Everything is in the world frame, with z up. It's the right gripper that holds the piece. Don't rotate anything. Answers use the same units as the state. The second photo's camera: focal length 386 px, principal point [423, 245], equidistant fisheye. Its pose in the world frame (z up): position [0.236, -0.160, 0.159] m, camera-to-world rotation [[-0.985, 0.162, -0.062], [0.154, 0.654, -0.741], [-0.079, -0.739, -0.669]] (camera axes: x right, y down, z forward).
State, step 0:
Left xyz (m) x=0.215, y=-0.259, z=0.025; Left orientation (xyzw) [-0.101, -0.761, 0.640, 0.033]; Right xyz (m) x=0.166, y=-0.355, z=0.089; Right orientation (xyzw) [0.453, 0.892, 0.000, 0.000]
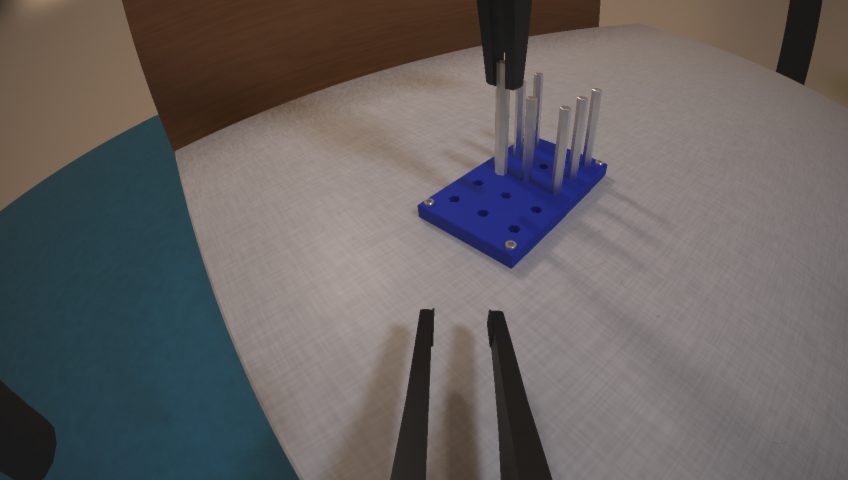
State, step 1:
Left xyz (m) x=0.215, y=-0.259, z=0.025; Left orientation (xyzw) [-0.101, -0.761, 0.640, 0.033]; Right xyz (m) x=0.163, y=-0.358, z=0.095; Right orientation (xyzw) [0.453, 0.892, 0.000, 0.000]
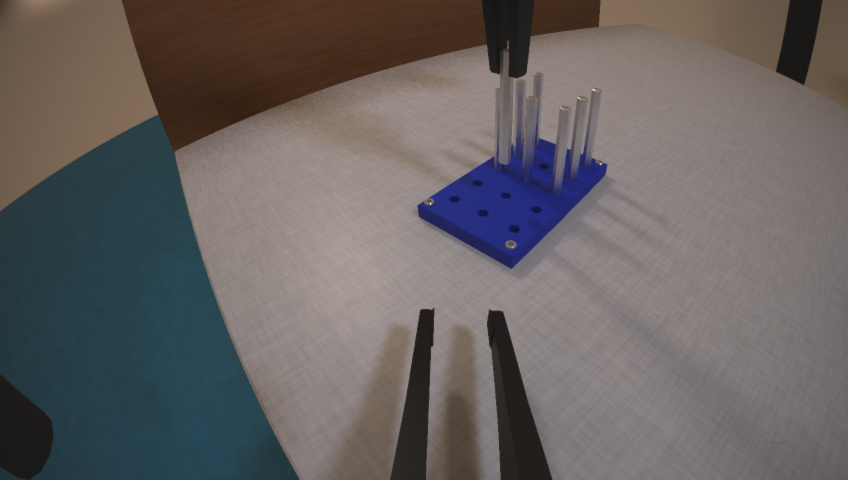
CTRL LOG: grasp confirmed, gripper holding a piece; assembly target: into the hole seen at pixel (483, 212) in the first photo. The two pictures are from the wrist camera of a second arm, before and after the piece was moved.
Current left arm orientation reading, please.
[-0.101, -0.761, 0.640, 0.033]

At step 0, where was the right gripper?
x=0.166, y=-0.355, z=0.089
